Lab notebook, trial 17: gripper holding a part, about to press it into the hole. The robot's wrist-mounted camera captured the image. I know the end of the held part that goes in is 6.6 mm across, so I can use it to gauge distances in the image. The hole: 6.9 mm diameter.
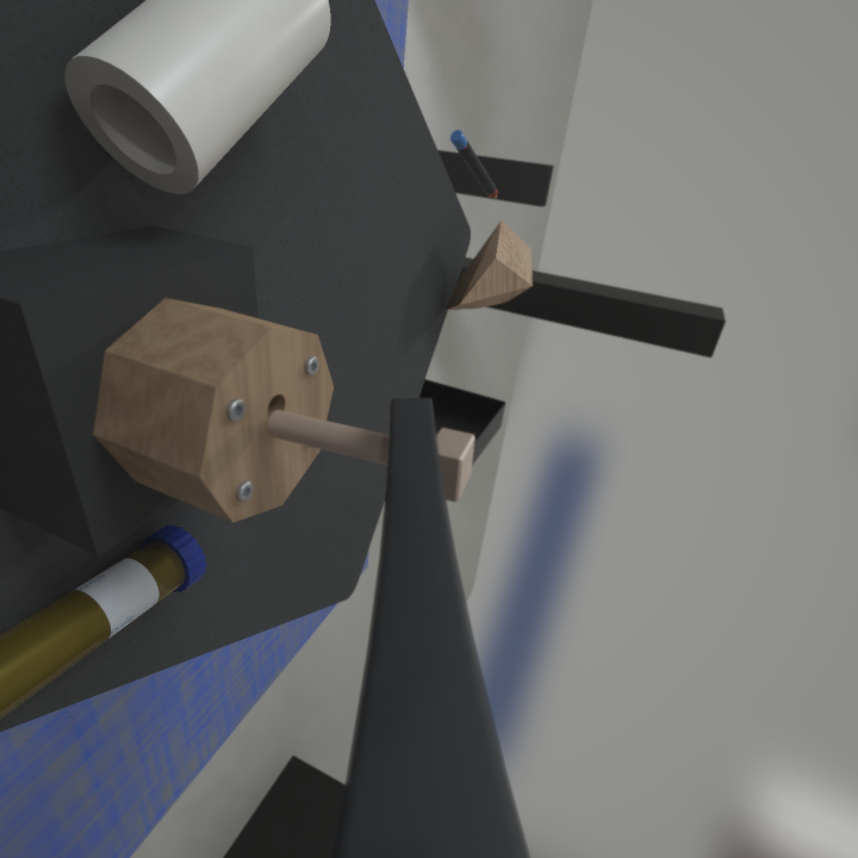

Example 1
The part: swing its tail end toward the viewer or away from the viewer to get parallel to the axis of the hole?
toward

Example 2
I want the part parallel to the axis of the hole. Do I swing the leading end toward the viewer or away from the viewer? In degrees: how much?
away, 2.3°

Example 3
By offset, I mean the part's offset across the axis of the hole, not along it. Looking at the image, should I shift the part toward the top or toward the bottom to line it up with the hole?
Shift it toward the top of the image.

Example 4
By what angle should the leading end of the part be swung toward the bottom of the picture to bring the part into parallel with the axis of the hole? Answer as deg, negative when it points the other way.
-5.1

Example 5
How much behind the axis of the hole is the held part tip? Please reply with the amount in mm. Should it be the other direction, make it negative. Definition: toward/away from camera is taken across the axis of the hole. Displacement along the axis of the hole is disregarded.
-4
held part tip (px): [271, 422]
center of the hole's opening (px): [276, 407]
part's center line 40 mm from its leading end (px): [432, 460]
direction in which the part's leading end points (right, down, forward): [-0.94, -0.20, 0.26]
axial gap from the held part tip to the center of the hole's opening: 3 mm
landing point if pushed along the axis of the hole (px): [262, 419]
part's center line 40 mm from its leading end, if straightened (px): [425, 475]
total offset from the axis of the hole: 5 mm
